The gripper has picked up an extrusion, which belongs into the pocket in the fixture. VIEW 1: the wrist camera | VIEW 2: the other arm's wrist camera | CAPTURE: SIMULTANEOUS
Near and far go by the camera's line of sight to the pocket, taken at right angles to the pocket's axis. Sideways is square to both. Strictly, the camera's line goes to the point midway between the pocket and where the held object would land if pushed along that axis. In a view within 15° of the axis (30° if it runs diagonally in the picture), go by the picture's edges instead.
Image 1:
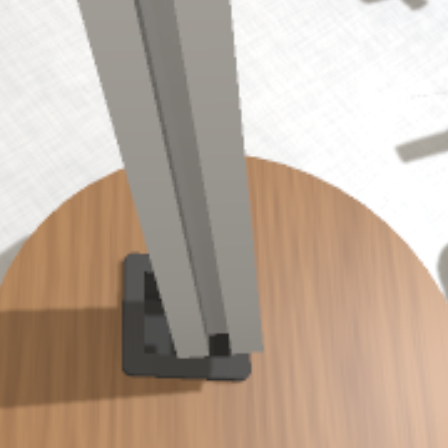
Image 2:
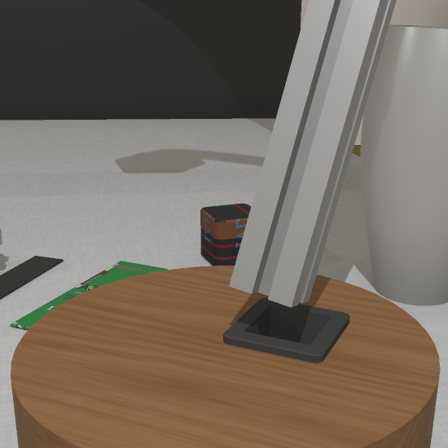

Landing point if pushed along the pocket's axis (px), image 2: [269, 327]
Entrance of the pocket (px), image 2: [288, 323]
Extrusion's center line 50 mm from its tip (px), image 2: [315, 135]
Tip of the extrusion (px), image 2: [270, 293]
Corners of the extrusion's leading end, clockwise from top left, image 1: [175, 284], [256, 277], [263, 351], [178, 358]
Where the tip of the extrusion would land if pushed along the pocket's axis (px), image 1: [208, 332]
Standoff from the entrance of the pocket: 11.5 mm
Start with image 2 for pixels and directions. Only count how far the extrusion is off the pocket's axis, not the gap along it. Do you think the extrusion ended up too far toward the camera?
Yes
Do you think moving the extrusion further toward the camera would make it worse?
Yes
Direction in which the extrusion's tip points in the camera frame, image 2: [-0.28, 0.96, 0.09]
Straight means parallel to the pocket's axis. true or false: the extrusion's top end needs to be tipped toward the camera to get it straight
true
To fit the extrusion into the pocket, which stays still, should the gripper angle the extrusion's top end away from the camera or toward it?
Angle the top end 13 degrees toward the camera.
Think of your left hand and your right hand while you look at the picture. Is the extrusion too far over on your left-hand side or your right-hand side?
It's too far over on the left-hand side.
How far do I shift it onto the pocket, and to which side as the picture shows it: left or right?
6.1 mm to the right
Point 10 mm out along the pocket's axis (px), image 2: [290, 294]
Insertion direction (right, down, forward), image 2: [-0.04, 0.94, 0.33]
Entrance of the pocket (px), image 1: [187, 314]
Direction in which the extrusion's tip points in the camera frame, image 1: [0.16, 0.53, 0.83]
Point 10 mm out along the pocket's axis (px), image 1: [194, 300]
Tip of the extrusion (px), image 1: [218, 317]
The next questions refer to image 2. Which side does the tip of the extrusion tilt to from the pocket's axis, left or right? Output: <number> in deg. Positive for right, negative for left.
-14
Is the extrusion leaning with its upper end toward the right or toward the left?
Its upper end is leaning toward the right.
